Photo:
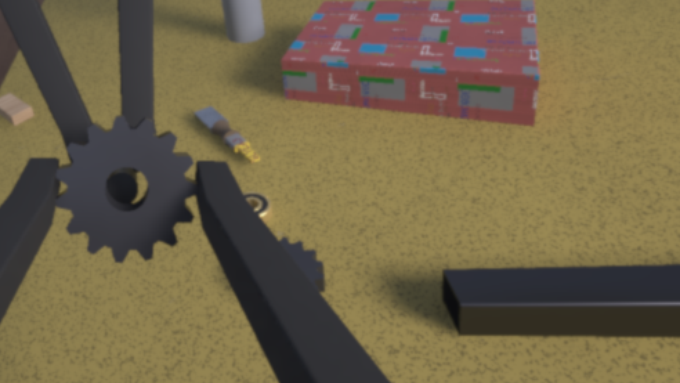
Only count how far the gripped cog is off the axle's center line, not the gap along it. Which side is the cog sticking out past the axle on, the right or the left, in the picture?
right
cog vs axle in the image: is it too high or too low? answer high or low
high
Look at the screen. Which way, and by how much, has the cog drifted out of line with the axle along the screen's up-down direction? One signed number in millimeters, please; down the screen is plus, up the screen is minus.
-3.4 mm
